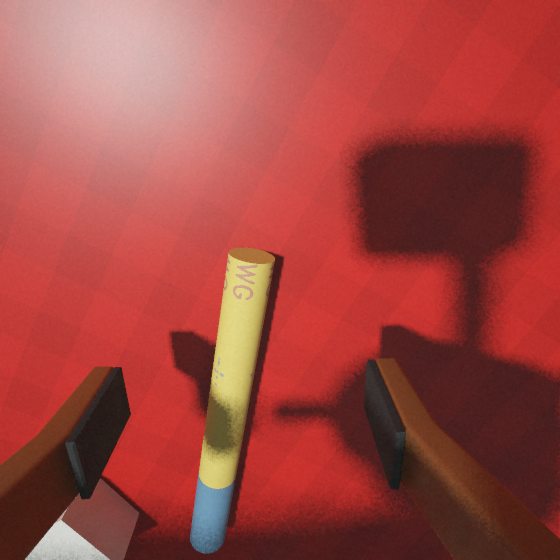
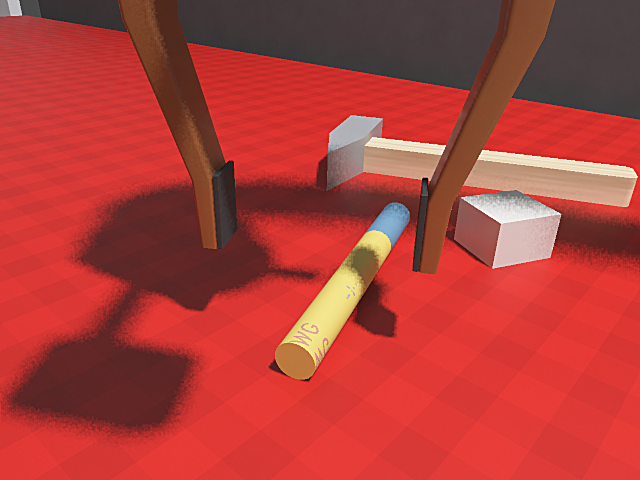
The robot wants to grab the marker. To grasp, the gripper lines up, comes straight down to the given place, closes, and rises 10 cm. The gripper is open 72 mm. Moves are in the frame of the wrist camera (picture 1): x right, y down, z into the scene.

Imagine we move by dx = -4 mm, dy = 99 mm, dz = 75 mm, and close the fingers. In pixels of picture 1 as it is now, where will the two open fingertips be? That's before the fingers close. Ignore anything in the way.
[177, 550] and [323, 545]

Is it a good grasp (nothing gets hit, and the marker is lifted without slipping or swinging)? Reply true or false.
false
